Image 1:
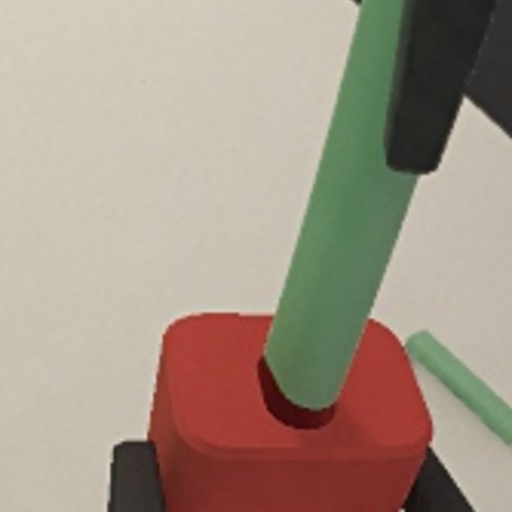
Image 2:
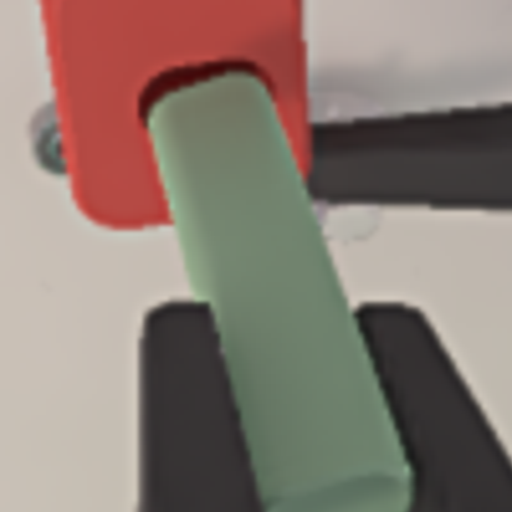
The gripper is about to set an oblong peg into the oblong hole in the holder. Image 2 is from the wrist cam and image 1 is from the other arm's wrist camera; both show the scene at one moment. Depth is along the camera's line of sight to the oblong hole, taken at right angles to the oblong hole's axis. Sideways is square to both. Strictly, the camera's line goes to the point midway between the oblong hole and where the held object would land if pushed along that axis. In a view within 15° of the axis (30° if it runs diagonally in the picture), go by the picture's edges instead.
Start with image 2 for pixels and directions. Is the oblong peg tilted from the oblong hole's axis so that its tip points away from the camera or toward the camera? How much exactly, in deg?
Away, 3°
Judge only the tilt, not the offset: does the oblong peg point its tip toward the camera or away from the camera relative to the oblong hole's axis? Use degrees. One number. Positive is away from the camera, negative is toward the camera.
3
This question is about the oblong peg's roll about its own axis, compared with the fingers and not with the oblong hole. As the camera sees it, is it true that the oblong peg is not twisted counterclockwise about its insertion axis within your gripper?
No
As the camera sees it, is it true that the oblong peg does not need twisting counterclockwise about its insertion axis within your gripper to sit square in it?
Yes
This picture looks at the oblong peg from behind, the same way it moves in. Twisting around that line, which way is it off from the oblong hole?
Counterclockwise.
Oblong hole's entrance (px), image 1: (296, 387)
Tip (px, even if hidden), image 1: (299, 375)
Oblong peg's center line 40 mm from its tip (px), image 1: (378, 133)
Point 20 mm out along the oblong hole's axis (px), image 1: (326, 279)
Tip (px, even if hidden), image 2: (209, 111)
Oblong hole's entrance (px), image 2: (206, 100)
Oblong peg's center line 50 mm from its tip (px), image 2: (295, 384)
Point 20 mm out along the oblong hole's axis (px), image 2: (236, 200)
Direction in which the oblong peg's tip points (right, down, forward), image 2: [0.02, -0.52, 0.85]
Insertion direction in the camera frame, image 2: [0.01, -0.57, 0.83]
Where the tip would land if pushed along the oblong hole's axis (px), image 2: (205, 100)
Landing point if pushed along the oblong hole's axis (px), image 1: (296, 387)
